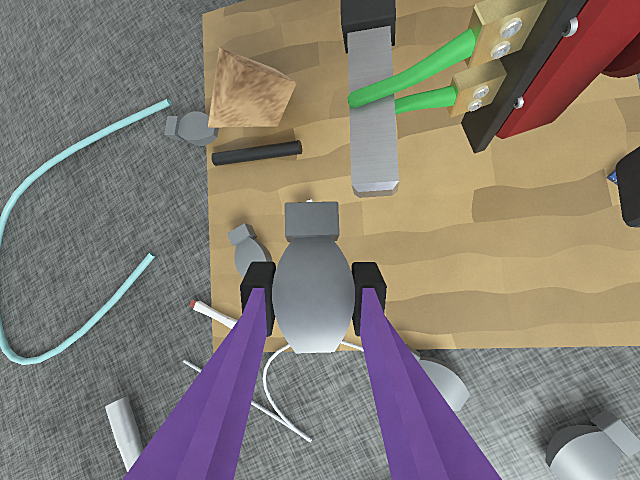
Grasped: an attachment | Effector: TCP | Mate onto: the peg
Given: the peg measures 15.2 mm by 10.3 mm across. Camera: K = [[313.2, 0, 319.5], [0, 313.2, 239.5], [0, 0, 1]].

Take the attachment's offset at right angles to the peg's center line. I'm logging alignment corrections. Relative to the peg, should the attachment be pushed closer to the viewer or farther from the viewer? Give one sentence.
It should be pushed closer to the viewer.

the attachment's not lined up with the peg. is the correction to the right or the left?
to the right
